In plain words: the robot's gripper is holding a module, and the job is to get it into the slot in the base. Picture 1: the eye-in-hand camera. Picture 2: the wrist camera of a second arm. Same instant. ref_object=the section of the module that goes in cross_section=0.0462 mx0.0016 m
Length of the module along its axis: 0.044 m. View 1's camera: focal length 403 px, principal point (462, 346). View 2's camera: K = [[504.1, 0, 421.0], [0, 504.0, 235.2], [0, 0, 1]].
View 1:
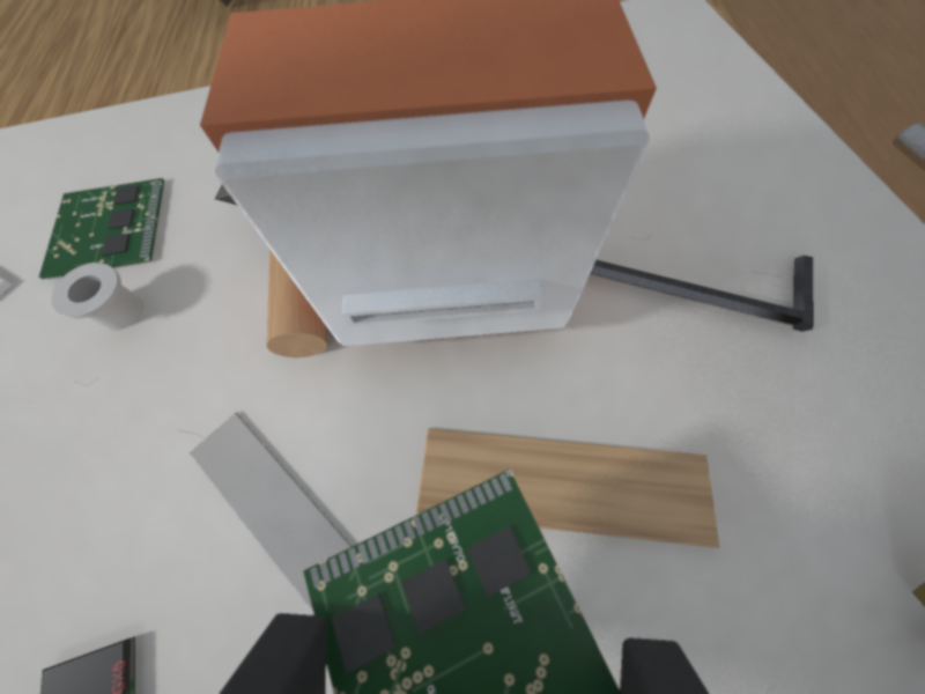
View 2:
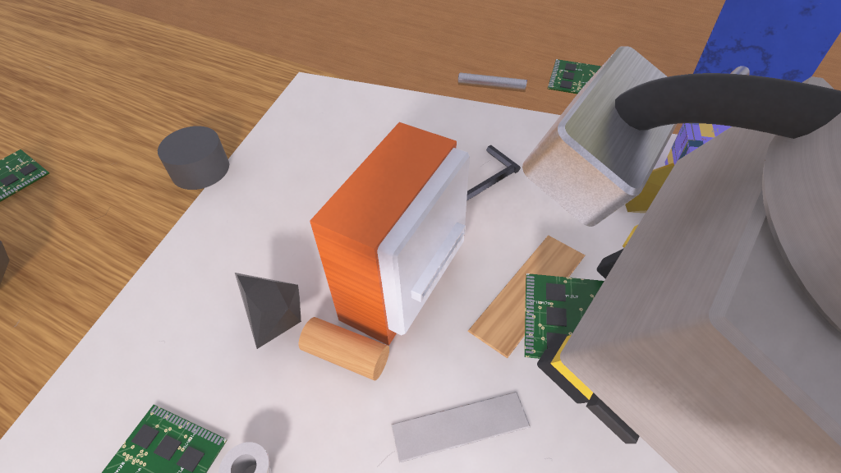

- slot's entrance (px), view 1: (444, 311)
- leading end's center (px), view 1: (411, 517)
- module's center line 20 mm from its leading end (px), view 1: (450, 621)
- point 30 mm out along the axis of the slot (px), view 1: (451, 425)
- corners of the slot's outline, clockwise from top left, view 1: (349, 316), (537, 300), (535, 308), (353, 323)
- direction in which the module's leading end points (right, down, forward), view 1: [-0.42, -0.81, 0.40]
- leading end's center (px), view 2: (525, 312)
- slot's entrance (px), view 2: (444, 262)
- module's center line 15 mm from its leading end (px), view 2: (556, 316)
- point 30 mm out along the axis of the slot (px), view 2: (496, 284)
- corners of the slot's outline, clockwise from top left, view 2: (464, 229), (464, 233), (422, 298), (422, 294)
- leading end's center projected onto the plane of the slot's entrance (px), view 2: (435, 274)
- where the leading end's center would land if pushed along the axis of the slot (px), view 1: (406, 312)
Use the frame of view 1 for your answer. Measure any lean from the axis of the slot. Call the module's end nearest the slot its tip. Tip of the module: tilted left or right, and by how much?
Left by 20°
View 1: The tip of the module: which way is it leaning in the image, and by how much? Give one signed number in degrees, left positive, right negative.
20°
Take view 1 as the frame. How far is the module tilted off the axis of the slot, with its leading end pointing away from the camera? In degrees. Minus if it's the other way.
3
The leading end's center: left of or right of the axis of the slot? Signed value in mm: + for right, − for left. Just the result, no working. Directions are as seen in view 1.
-9.8
